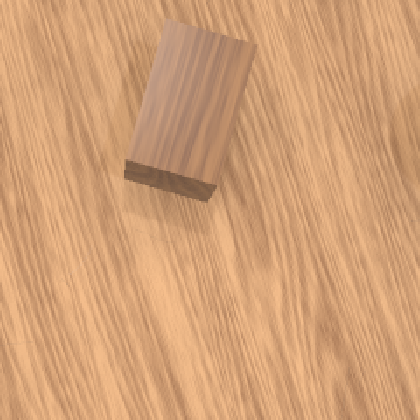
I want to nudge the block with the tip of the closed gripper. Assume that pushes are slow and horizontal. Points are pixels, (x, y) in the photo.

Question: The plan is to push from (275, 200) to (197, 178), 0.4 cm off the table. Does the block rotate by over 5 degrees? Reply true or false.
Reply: true
